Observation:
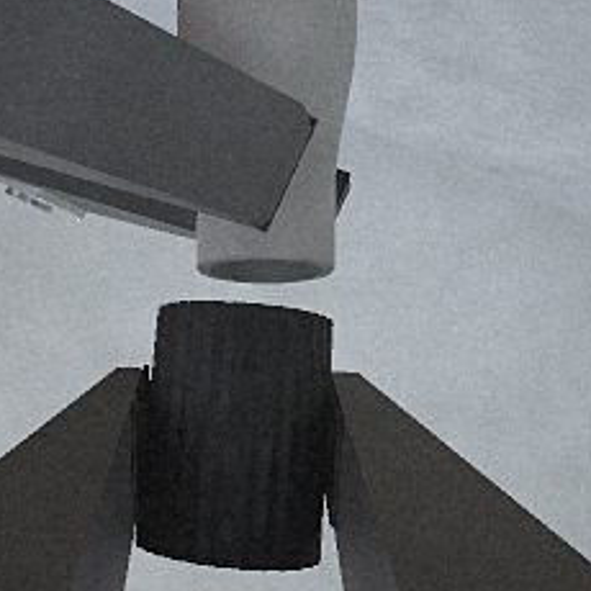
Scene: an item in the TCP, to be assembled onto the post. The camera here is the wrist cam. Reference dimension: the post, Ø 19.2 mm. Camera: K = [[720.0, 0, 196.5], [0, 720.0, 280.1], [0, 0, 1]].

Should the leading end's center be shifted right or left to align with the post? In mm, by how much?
2.8 mm right
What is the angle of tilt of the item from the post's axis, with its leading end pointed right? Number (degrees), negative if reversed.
4
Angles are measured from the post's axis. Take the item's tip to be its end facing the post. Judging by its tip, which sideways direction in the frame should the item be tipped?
Left
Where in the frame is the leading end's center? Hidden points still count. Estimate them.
[245, 316]
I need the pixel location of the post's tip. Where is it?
[265, 271]
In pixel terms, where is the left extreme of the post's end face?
[196, 271]
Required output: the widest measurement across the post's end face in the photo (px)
139
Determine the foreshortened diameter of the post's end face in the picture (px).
28
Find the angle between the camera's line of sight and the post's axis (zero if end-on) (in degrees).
79
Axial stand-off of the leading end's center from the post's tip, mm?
6.0 mm
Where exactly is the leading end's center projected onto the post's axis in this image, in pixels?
[265, 314]
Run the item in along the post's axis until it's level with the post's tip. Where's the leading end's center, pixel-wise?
[245, 274]
